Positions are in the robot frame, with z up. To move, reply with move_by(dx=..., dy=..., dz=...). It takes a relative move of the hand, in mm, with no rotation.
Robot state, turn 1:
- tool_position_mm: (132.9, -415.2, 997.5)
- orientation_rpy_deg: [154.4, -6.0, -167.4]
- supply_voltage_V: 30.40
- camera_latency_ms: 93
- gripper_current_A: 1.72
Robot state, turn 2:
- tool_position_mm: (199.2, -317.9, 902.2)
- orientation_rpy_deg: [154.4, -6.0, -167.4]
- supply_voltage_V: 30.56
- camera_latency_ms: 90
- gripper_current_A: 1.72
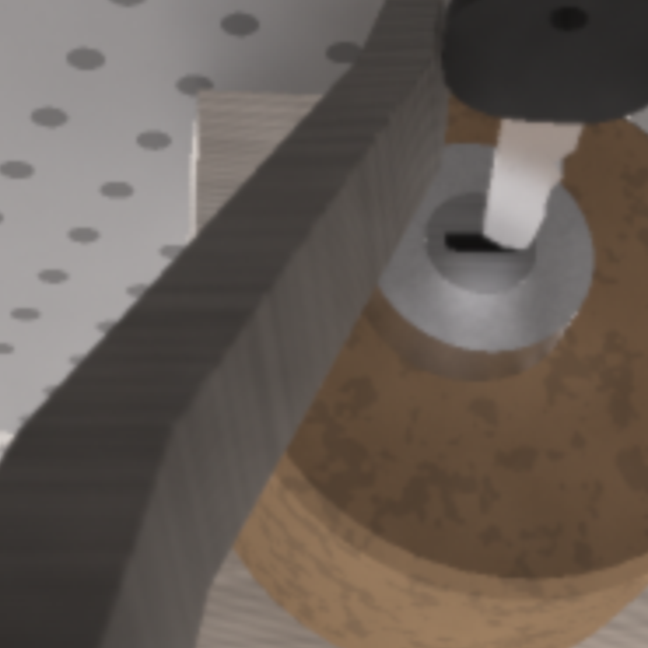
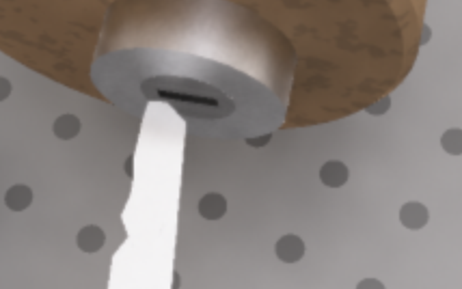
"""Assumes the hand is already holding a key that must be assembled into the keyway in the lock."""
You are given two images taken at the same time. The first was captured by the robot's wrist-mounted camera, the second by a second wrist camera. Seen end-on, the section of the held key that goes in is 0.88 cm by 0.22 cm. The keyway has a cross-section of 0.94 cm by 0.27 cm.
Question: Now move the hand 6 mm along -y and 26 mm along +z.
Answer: move_by(dx=0.0, dy=-6.0, dz=26.0)
